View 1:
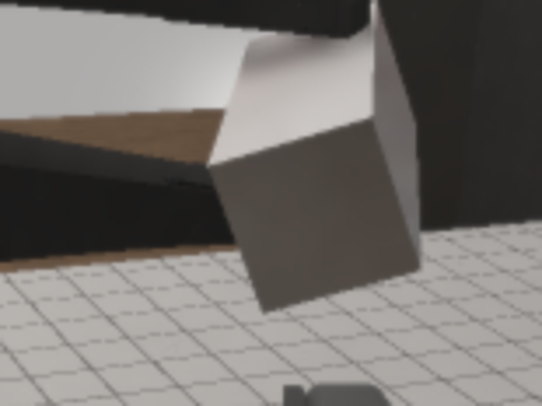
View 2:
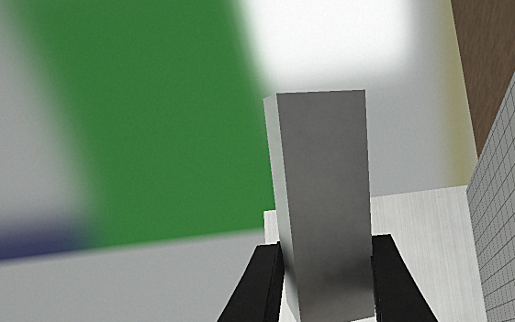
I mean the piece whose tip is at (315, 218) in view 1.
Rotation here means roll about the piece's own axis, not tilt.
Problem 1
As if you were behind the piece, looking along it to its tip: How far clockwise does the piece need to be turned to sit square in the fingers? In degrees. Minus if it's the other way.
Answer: -18
